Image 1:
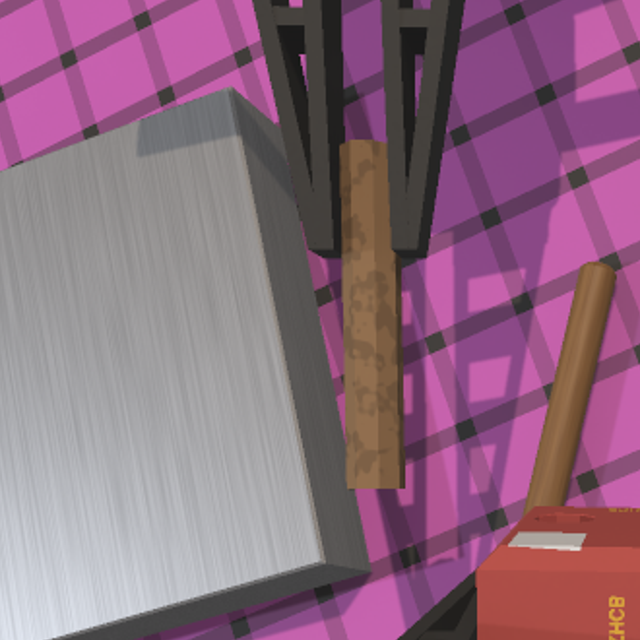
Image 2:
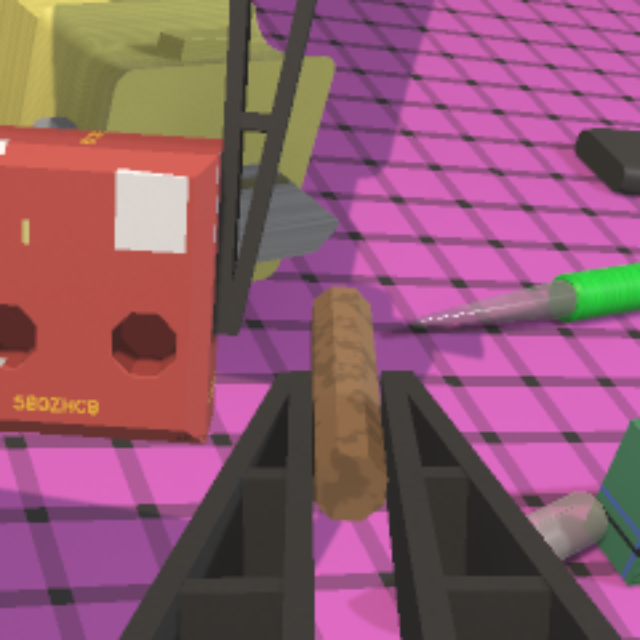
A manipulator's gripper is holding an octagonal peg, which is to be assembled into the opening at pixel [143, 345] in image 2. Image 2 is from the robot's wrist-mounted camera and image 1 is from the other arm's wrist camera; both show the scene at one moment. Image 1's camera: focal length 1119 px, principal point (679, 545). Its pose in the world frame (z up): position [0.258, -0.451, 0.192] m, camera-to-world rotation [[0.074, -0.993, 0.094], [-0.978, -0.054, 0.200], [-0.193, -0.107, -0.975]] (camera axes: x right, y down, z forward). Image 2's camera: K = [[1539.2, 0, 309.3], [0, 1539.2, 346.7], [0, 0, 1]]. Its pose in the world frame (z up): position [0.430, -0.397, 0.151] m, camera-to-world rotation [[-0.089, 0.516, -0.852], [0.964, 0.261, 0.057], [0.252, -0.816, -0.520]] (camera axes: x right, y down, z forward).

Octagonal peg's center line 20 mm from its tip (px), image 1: (373, 329)
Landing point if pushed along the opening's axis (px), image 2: (340, 304)
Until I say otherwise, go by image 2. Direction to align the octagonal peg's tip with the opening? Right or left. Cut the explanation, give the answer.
Left
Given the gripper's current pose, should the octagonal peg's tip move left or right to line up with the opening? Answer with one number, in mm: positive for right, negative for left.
-21.8
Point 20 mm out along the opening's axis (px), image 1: (564, 366)
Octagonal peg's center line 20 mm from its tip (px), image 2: (344, 385)
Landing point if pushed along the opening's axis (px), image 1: (377, 522)
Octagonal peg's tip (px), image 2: (340, 313)
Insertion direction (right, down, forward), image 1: [-0.02, 0.98, 0.18]
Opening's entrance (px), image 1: (565, 518)
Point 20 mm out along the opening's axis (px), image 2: (121, 395)
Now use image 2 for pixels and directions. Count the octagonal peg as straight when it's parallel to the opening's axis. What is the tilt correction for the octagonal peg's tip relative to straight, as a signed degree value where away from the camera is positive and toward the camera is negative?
+7°
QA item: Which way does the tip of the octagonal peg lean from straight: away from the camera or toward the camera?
The tip leans 7° toward the camera.
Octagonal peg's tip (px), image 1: (376, 489)
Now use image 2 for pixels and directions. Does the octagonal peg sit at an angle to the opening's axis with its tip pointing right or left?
Left
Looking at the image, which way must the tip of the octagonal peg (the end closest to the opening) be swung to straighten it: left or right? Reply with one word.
right
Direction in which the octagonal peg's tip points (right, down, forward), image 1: [0.01, 1.00, 0.05]
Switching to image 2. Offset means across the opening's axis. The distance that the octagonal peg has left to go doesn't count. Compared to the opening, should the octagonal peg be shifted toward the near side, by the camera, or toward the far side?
Toward the far side, 10.3 mm.
